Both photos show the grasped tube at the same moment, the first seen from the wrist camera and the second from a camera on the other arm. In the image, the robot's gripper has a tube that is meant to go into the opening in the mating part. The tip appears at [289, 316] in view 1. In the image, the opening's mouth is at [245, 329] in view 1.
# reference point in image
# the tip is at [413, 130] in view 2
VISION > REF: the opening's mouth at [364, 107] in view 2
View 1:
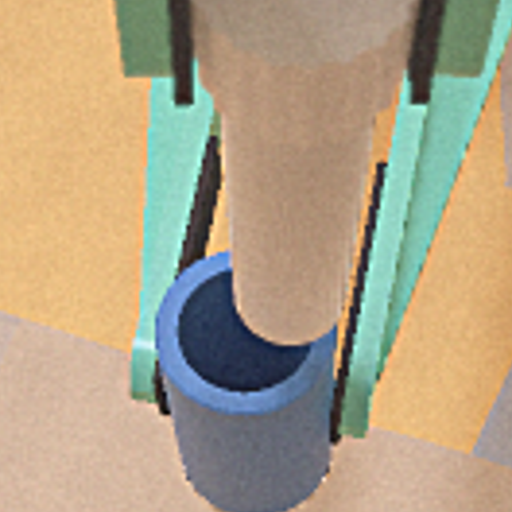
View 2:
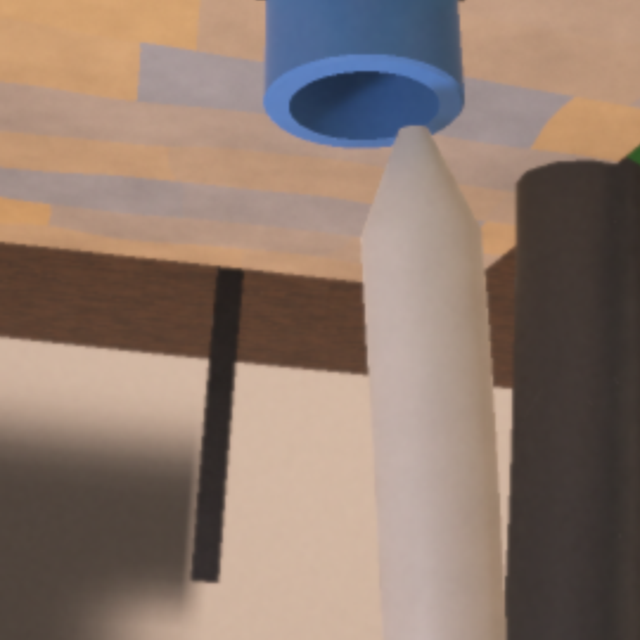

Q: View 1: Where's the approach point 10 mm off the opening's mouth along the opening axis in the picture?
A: [242, 293]

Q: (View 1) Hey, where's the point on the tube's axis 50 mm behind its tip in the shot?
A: [295, 165]

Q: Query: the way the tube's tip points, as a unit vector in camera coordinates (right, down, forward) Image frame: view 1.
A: [0.01, 0.08, 1.00]

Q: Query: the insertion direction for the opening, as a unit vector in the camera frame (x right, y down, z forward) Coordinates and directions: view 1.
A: [0.04, 0.22, 0.97]

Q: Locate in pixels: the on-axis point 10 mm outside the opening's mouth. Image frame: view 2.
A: [366, 195]

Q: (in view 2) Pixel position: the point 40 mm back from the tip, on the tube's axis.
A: [438, 526]

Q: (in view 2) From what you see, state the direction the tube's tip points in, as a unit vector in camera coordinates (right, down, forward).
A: [-0.05, -0.99, 0.14]

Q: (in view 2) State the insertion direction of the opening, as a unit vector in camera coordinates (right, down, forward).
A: [0.00, -0.96, 0.28]

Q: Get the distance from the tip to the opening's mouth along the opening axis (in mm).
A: 3.1 mm

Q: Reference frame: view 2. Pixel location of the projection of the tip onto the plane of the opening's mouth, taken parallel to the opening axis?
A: [412, 103]

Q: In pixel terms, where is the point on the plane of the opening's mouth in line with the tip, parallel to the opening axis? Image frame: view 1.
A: [289, 327]

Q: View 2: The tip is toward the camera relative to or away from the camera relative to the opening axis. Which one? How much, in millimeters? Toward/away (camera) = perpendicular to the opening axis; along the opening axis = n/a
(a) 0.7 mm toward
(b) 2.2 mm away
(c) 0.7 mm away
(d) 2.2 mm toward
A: a

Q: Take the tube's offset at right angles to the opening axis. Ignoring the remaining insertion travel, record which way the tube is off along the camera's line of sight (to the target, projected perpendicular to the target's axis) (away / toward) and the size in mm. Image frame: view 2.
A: Toward, 0.7 mm

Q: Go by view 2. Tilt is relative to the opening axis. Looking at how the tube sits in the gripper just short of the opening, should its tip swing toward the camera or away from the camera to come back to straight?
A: Its tip should swing 8° away from the camera.

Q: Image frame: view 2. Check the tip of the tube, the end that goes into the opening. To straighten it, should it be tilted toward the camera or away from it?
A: Away from it

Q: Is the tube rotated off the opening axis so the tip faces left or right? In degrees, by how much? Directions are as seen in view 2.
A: Left, 2°

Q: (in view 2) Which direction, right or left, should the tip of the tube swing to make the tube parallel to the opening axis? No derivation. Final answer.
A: Right

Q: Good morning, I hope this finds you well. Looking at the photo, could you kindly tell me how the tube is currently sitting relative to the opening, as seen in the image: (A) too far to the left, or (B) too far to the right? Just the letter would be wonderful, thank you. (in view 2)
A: B

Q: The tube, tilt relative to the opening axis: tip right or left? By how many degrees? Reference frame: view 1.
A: Left, 1°
